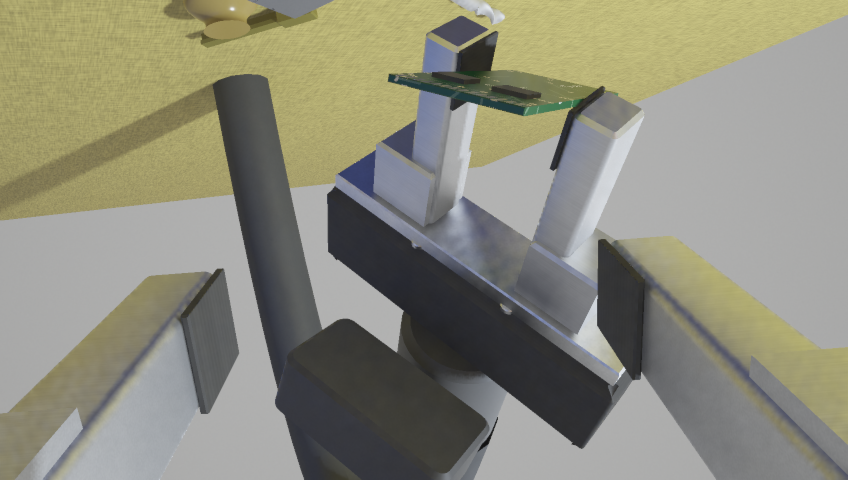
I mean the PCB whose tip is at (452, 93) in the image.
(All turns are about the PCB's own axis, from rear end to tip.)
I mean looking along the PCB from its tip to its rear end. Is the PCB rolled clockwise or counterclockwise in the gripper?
counterclockwise
